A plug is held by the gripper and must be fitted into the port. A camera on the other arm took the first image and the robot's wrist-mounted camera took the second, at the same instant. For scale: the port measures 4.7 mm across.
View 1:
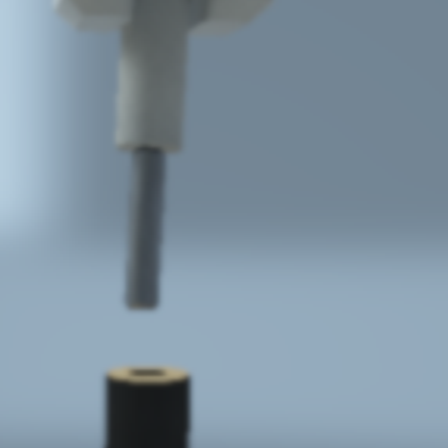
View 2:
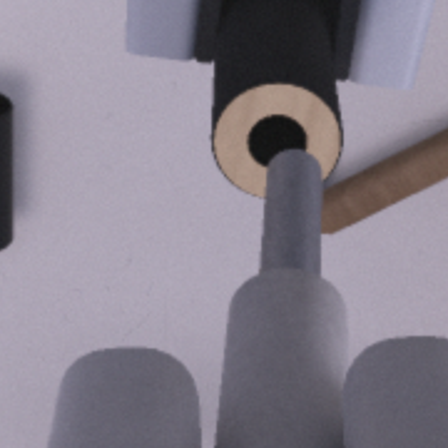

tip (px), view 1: [141, 309]
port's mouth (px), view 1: [147, 373]
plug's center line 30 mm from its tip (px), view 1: [154, 37]
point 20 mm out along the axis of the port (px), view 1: [150, 198]
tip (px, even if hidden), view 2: [294, 169]
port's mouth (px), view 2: [277, 142]
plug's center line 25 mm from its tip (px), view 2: [284, 388]
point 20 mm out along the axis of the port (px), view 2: [283, 267]
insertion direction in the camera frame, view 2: [-0.03, -0.38, 0.92]
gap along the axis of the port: 7.6 mm
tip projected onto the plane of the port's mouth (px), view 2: [291, 126]
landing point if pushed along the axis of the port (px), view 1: [140, 375]
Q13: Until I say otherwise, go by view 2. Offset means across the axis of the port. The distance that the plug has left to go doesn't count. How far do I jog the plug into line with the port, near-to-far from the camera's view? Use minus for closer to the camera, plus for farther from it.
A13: +1.2 mm
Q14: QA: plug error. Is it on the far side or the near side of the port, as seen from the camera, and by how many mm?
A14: Near side, 1.2 mm
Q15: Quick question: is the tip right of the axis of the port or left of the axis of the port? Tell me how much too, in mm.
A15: right, 1.2 mm
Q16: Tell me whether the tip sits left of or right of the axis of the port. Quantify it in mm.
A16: right, 1.2 mm
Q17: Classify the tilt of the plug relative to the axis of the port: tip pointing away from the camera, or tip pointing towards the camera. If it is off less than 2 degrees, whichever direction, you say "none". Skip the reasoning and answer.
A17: towards
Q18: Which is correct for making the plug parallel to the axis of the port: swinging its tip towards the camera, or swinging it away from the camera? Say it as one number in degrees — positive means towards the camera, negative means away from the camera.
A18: -6
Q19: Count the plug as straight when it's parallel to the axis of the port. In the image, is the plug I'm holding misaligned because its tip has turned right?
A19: Yes
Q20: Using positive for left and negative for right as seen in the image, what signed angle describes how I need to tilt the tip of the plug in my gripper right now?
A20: 3°
